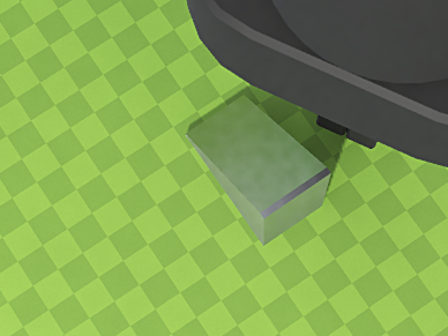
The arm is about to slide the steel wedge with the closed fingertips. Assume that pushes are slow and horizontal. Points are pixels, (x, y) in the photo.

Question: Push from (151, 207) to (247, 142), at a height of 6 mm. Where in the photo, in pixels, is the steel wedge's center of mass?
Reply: (265, 175)

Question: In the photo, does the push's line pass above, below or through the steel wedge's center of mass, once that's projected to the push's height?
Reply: Above it

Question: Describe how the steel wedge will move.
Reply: It slides, and turns clockwise by about 45° (seen from above).
